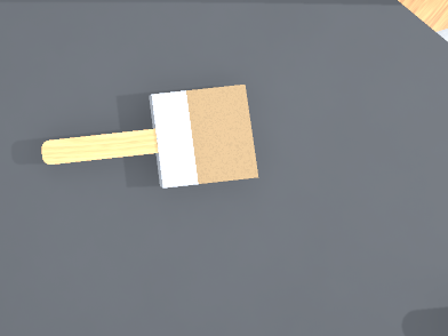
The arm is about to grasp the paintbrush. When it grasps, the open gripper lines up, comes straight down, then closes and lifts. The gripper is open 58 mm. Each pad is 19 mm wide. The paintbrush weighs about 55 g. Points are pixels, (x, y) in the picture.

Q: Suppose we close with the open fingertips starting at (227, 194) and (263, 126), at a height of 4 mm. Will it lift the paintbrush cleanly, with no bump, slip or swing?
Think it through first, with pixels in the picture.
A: Way in: clear.
The fingers overlap it by 8 mm from their tips.
They meet a corner or a slope.
That's too steep for friction to hold.
Answer: No.
